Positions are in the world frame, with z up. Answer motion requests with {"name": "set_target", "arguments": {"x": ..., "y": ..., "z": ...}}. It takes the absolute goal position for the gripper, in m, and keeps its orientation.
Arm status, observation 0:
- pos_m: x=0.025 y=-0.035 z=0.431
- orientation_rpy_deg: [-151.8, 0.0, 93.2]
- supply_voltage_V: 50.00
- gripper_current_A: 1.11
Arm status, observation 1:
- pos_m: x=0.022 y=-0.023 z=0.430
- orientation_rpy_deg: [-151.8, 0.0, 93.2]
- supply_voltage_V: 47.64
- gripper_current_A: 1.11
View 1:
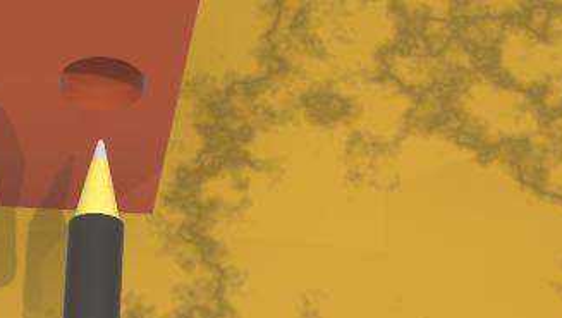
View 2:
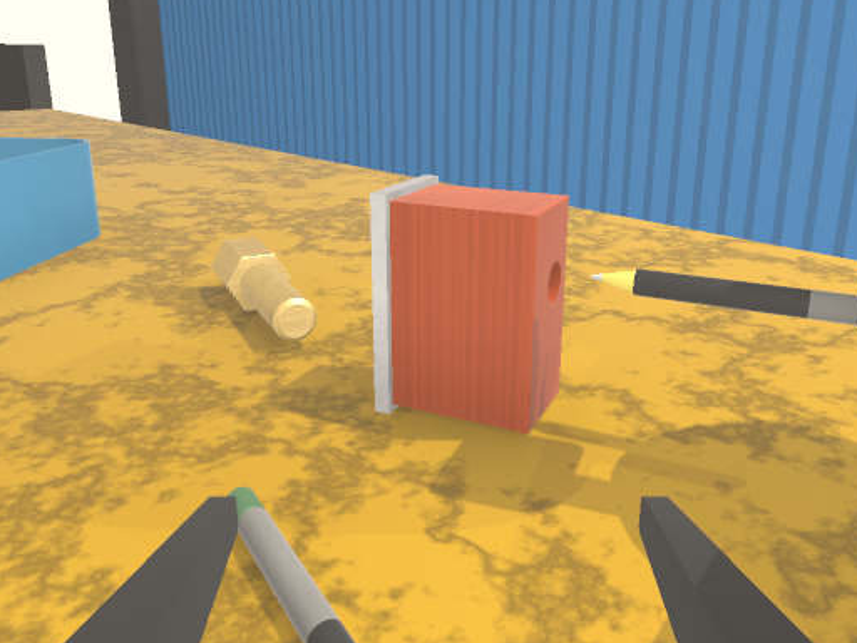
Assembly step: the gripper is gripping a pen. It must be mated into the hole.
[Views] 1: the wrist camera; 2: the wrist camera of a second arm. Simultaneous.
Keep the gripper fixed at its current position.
{"name": "set_target", "arguments": {"x": 0.022, "y": -0.023, "z": 0.430}}

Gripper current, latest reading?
1.11 A
